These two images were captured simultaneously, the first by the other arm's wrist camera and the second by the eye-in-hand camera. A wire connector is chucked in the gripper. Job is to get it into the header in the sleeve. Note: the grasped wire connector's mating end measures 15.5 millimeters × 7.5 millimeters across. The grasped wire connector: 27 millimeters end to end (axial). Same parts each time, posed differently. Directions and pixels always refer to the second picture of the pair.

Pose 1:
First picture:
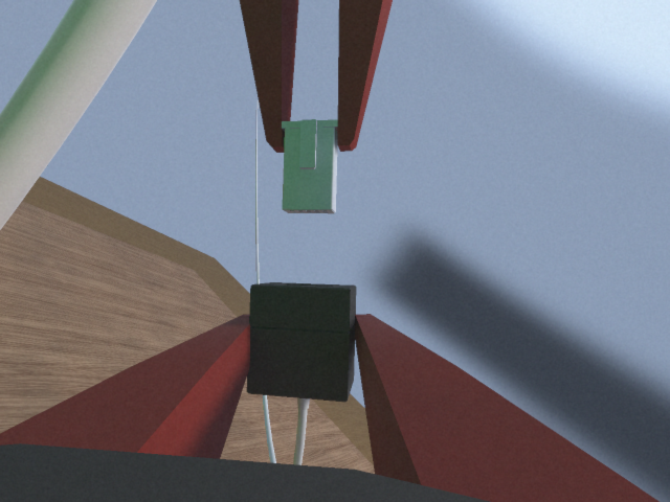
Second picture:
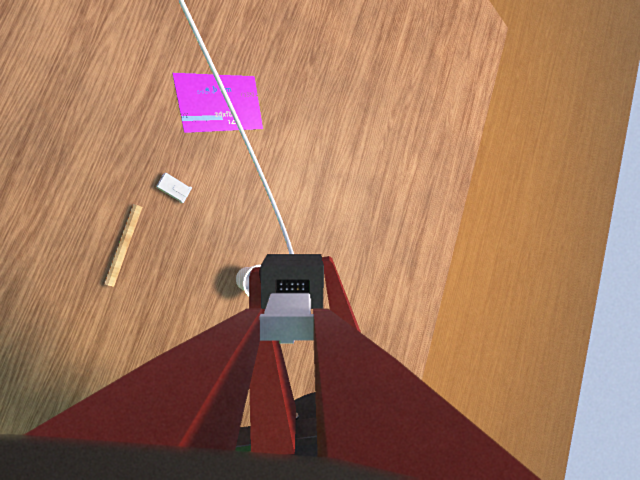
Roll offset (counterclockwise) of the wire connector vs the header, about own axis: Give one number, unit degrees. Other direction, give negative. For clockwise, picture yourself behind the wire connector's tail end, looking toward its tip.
0
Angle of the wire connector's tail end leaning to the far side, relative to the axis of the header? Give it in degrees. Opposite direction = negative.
0
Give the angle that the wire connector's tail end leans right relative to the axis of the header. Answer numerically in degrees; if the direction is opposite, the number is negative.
0

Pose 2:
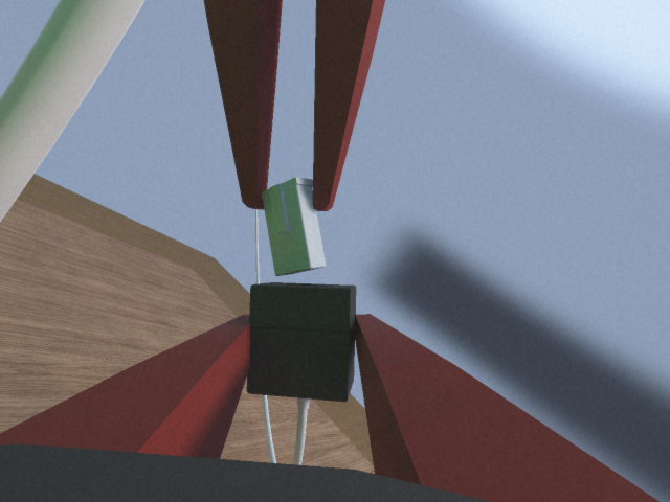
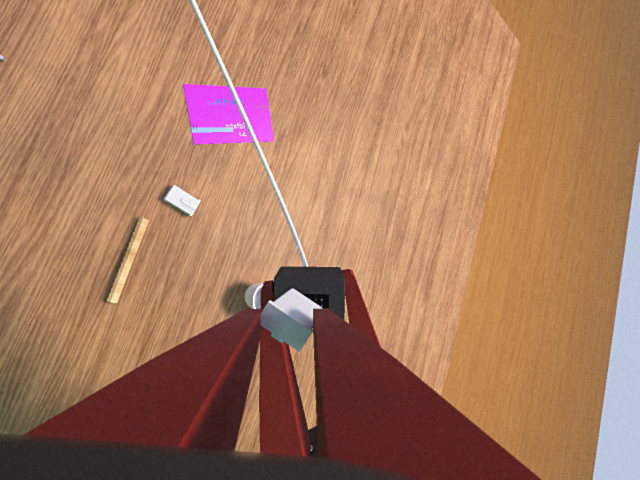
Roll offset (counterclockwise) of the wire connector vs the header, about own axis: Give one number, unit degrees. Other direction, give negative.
-31
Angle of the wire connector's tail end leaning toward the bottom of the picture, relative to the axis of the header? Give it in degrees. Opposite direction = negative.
-1
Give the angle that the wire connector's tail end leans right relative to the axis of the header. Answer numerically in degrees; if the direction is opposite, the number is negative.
-12

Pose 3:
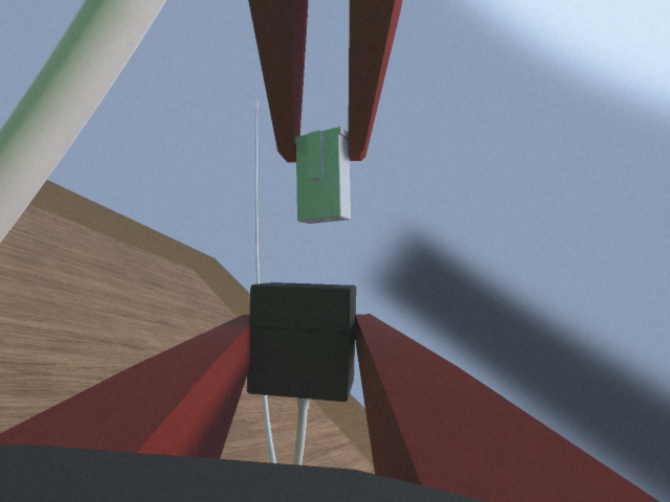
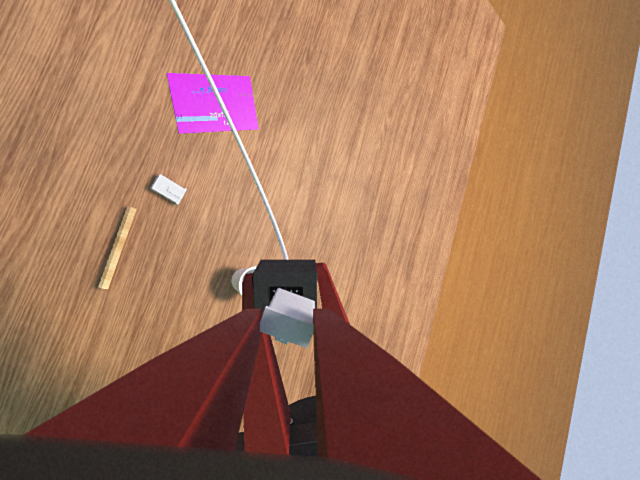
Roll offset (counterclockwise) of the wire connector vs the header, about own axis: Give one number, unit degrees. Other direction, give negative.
-20
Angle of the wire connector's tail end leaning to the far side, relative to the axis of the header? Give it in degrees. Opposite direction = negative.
0
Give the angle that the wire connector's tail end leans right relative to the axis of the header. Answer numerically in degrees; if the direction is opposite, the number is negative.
-3

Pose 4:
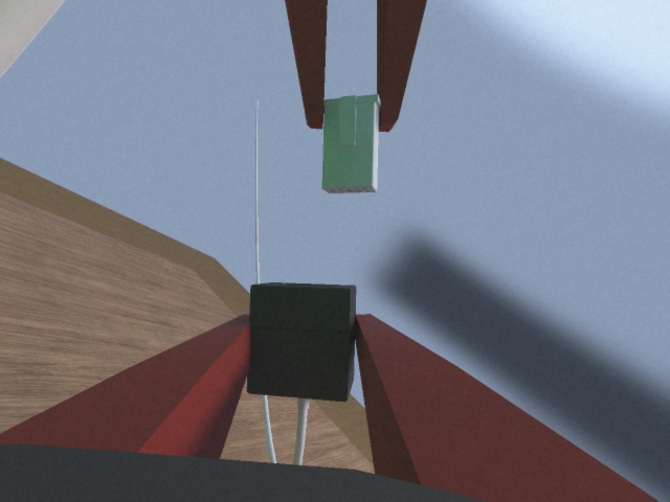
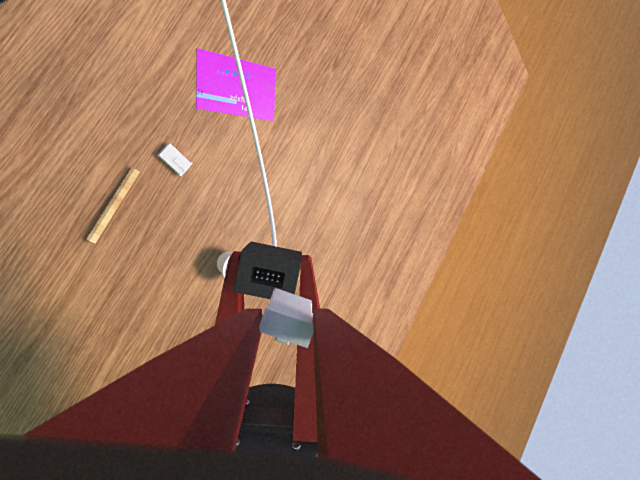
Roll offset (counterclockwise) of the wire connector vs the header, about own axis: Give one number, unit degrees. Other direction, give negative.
-8
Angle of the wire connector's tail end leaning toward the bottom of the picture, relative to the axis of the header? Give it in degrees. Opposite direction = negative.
0
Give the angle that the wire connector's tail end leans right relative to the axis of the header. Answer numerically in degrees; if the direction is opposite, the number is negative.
0
